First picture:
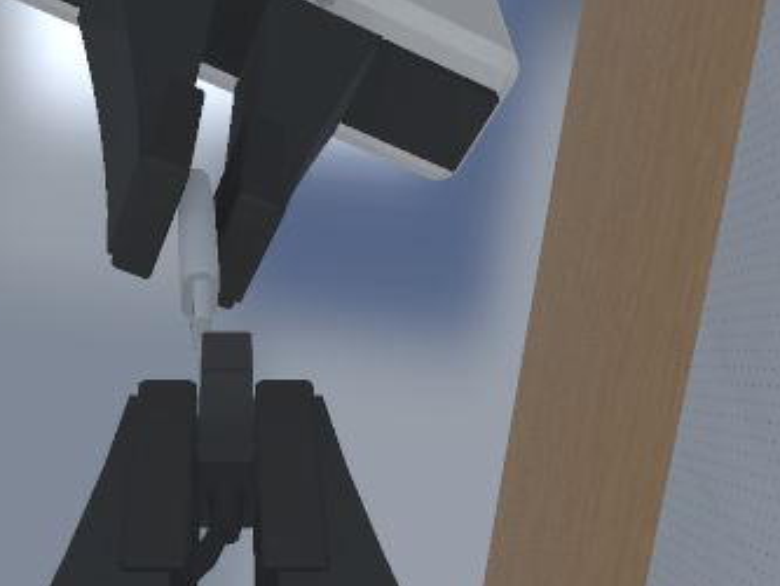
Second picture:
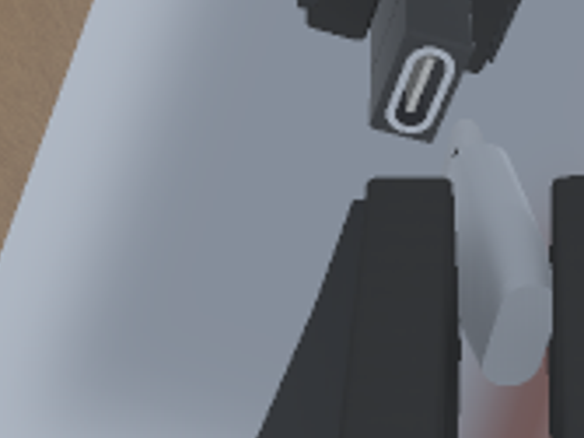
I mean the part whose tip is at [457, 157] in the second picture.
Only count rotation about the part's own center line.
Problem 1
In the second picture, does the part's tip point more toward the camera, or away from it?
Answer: Away

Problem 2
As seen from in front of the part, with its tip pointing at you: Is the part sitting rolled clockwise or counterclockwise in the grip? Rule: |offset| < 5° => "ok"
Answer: Counterclockwise

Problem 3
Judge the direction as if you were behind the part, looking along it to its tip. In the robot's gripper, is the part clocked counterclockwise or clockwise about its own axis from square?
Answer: Clockwise
